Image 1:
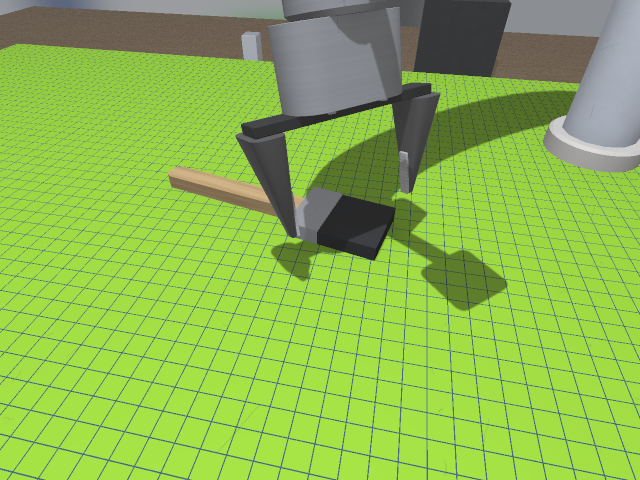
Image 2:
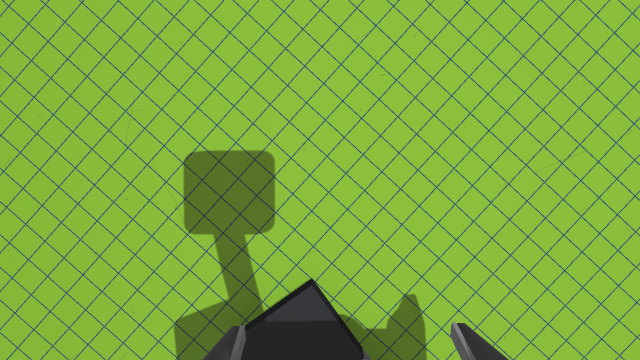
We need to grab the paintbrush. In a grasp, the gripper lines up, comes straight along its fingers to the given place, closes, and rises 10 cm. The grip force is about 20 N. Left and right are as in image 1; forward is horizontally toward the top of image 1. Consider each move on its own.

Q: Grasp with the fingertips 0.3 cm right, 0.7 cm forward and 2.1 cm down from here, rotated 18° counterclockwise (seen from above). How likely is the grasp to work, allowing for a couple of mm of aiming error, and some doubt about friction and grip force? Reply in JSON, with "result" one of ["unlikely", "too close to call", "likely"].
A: {"result": "unlikely"}

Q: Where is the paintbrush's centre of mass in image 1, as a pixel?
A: [295, 208]

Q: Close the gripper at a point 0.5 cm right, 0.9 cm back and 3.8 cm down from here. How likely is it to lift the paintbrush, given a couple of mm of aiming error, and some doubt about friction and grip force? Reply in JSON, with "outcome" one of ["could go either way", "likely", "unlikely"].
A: {"outcome": "unlikely"}

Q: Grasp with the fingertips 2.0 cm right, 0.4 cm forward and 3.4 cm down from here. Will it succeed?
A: No.

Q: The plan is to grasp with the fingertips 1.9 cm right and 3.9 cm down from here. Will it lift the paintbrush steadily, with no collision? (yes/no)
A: no

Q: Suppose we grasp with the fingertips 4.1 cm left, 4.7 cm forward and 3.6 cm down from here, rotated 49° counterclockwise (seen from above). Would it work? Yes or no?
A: Yes

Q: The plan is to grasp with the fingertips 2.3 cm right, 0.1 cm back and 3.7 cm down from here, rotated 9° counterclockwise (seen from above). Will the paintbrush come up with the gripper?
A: No
